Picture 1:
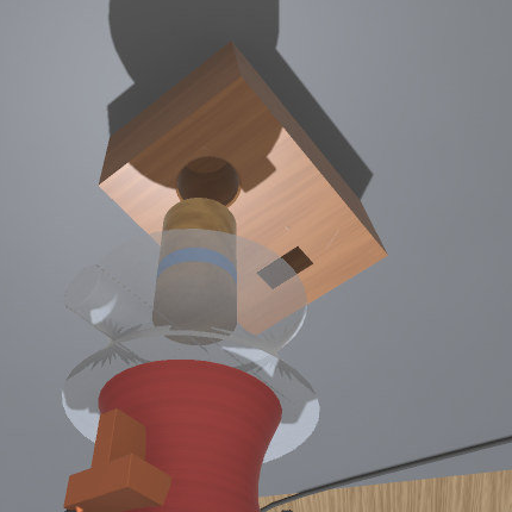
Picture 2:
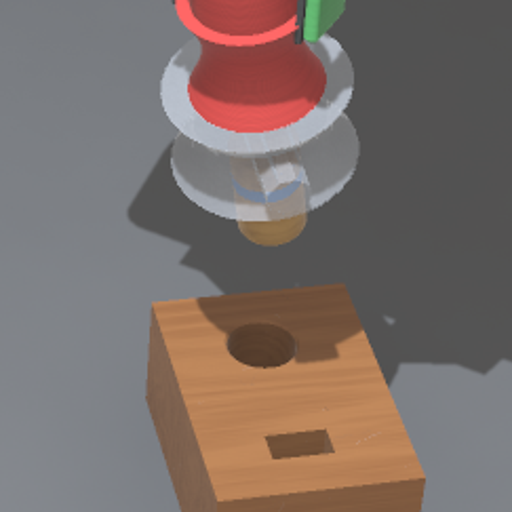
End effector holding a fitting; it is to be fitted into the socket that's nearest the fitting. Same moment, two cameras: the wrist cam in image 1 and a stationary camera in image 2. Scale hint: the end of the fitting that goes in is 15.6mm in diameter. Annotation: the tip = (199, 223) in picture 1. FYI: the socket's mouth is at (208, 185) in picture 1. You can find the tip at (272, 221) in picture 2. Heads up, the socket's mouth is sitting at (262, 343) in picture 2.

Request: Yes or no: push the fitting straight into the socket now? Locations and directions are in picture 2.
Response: No. Tilt the fitting's rear end 8.1 deg to the right and 9.9 deg further from the camera, pivoting on its tip. Move the fitting 7.8 mm nearer to the camera. Then guide it straight in.
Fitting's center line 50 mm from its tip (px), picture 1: (187, 453)
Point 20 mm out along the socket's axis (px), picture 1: (212, 227)
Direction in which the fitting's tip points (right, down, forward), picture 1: [0.06, -0.65, 0.76]
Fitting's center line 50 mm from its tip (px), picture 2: (254, 60)
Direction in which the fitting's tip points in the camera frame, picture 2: [0.13, 0.65, 0.74]
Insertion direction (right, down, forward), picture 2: [-0.03, 0.77, 0.64]
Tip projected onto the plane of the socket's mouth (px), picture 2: (262, 321)
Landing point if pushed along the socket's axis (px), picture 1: (196, 161)

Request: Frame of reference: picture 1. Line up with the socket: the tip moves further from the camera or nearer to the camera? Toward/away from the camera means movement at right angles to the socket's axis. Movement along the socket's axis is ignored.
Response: Further

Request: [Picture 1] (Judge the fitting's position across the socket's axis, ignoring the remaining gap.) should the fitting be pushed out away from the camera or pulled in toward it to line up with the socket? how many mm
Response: pushed out away from the camera, 7.3 mm
